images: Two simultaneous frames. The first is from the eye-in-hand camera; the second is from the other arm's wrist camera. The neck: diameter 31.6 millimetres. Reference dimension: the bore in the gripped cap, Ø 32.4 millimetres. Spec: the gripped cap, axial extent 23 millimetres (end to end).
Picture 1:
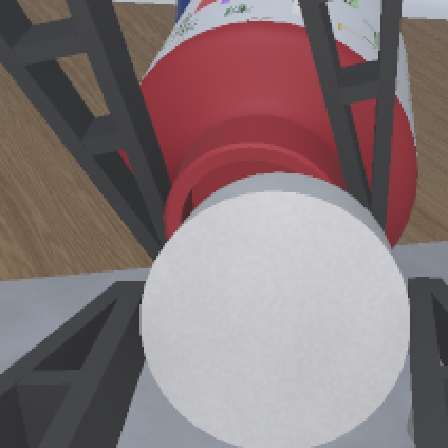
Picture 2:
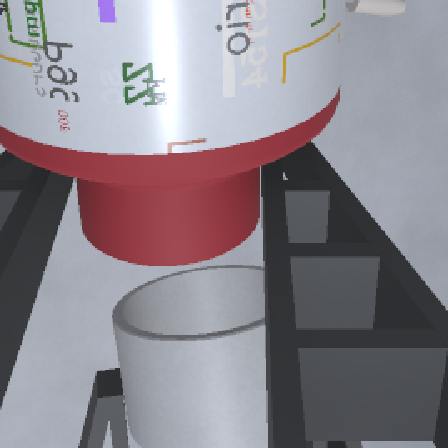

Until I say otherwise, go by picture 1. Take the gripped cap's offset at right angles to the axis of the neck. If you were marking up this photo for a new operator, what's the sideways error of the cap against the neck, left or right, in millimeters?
Right, 5.9 mm

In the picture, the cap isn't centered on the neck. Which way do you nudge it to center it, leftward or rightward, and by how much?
Leftward, 5.9 mm

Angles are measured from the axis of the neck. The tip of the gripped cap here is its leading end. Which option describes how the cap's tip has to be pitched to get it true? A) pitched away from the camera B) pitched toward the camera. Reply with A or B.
B

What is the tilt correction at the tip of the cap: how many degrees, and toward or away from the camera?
16° toward the camera
